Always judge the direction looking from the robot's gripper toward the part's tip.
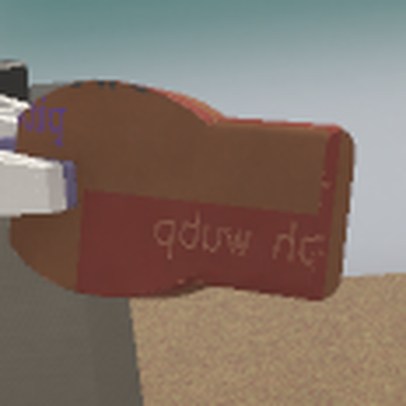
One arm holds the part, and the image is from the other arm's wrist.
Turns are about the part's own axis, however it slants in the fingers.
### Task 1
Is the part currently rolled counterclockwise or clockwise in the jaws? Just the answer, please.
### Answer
counterclockwise
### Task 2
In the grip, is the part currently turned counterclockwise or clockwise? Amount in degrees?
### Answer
counterclockwise, 14°
